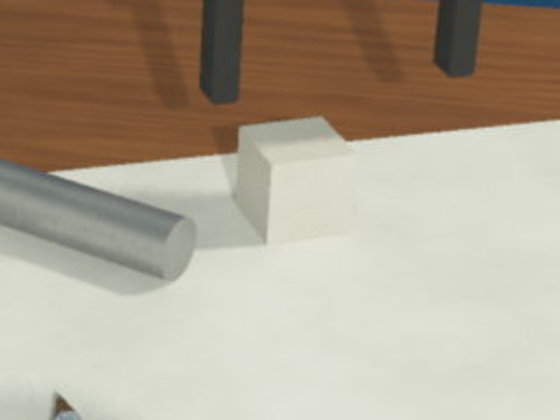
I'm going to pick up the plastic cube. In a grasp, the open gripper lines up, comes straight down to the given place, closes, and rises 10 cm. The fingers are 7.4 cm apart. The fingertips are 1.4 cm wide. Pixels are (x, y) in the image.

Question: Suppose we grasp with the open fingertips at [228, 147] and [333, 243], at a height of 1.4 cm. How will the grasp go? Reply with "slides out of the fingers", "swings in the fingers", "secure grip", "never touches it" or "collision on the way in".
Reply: secure grip
